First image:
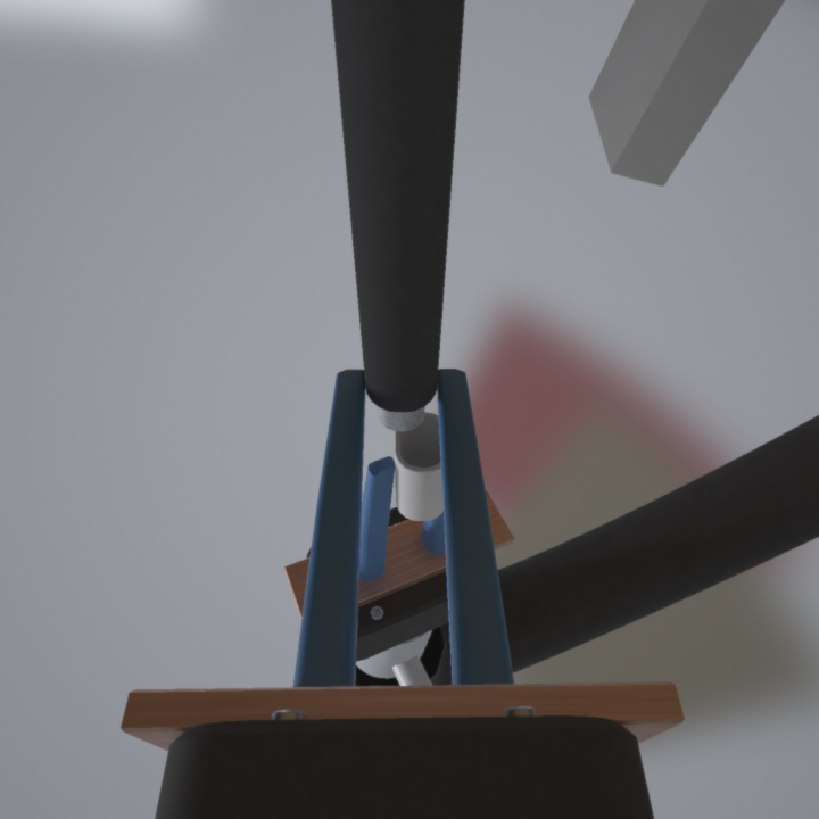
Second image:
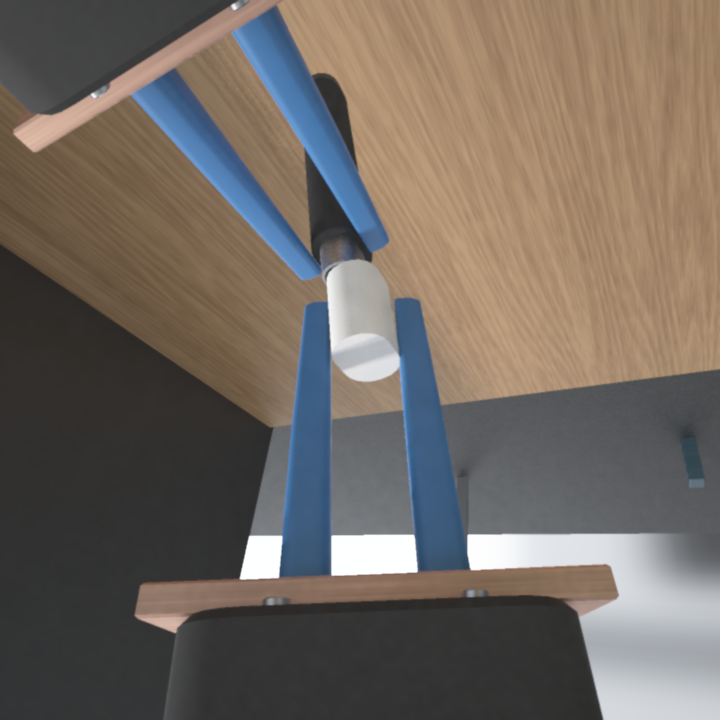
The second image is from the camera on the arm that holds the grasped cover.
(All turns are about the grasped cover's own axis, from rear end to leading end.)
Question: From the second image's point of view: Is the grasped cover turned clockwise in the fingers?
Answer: No

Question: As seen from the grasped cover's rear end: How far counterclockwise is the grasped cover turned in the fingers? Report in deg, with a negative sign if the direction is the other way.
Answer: 24
